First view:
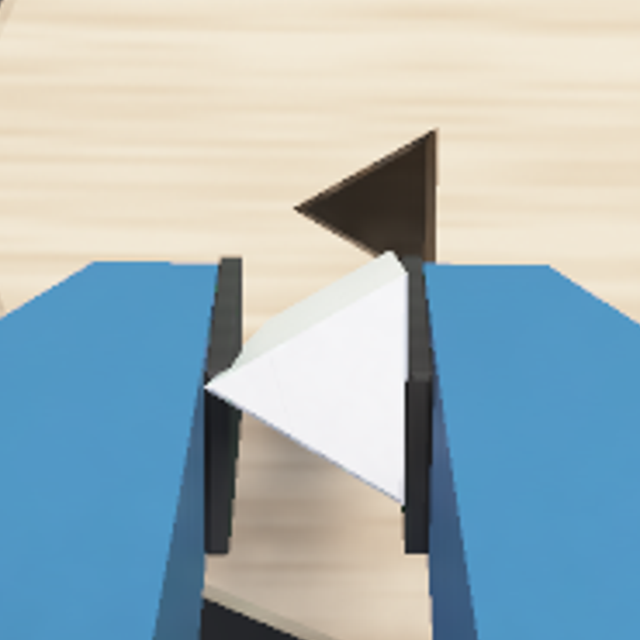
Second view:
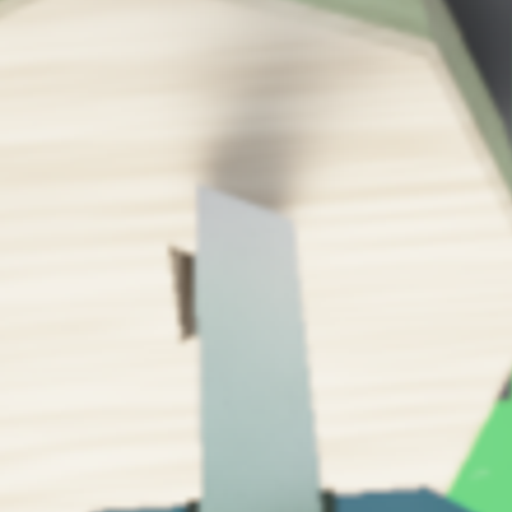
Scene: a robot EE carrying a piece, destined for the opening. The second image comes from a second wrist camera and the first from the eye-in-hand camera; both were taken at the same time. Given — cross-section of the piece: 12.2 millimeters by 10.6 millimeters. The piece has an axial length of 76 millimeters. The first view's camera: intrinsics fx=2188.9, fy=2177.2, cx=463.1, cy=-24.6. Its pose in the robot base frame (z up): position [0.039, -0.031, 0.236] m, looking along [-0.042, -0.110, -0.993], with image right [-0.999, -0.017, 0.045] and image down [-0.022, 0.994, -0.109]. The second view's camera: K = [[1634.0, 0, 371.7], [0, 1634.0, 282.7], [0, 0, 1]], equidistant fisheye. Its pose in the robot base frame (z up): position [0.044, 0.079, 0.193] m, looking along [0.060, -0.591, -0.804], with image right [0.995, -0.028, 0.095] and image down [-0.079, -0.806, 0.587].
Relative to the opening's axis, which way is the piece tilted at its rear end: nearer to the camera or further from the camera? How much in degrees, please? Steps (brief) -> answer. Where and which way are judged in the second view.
If it were straight, the piece would be seen about 34° from end-on
It's seen about 34° from end-on
Its rear end leans 34 - 34 = 0°
Final answer: 0°

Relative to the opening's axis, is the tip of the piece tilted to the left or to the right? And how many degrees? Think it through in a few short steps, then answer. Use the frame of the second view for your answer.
Tip at (232, 225)
30 mm back along its center line: (240, 399)
If it were straight, that would be at (240, 399)
The difference has a component of 0.0 px to the left
At about 10.4 px/mm, that's 0.0 / 10.4 = 0.0 mm
Its rear end leans asin(0.0 / 30) = 0° that way
Final answer: 0°

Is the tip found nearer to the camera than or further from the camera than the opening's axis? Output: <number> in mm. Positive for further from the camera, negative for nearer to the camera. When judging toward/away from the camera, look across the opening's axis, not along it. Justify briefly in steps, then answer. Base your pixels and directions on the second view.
Tip at (232, 225), opening at (210, 292)
Gap along the axis ≈ 1.0 mm
Pushed straight in, it lands at (231, 220)
Its miss has a component of 71.3 px nearer to the camera
Scale that way ≈ 7.25 px/mm
Offset = 71.3 / 7.25 = 9.8 mm
Final answer: -9.8
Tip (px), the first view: (349, 320)
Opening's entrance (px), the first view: (388, 209)
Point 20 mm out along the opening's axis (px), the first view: (390, 209)
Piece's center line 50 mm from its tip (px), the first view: (343, 357)
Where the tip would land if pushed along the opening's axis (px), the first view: (349, 319)

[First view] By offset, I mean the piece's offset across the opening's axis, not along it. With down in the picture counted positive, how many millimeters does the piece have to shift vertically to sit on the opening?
-9.6 mm

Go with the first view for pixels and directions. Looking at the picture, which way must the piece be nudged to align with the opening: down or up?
Up
